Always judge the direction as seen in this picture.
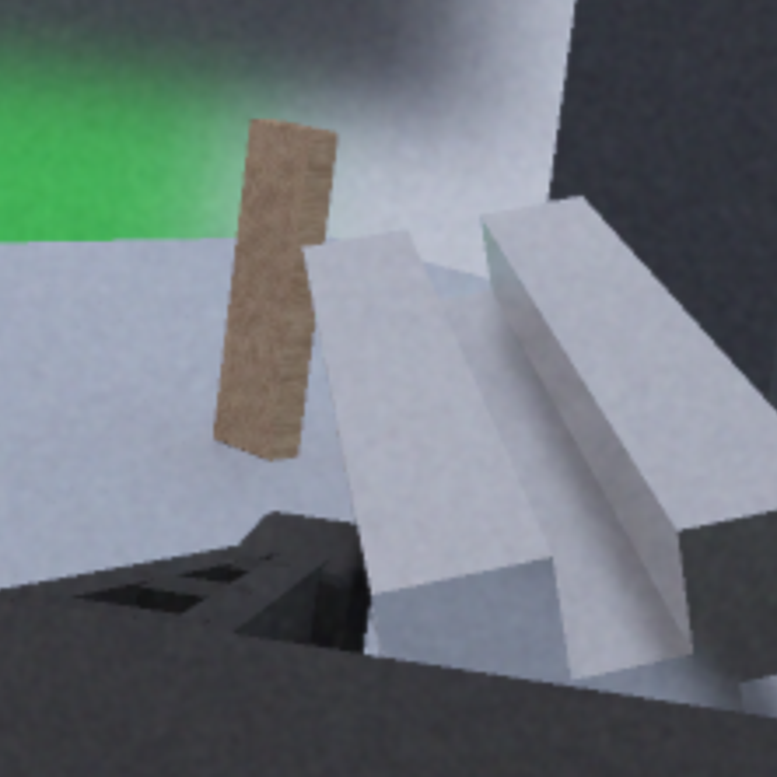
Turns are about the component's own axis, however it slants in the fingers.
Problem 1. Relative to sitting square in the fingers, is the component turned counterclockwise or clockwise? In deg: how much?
16 deg counterclockwise
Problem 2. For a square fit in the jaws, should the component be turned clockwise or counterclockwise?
clockwise
